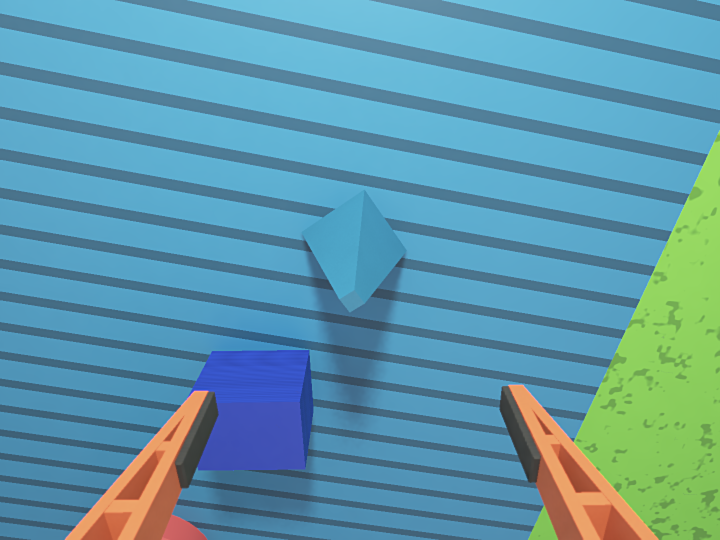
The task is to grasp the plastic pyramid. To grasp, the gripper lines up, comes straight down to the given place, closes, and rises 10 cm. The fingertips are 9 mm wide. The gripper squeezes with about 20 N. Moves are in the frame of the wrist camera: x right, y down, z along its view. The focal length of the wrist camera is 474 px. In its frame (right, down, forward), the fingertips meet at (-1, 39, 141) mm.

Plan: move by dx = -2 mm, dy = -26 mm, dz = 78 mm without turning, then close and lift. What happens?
It slips out as the fingers close.

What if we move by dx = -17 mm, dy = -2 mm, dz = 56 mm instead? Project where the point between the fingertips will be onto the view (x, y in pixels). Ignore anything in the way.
(317, 357)

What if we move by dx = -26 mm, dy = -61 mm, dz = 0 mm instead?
(270, 195)

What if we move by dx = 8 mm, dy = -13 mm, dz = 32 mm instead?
(379, 341)

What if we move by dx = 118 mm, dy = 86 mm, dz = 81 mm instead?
(609, 535)
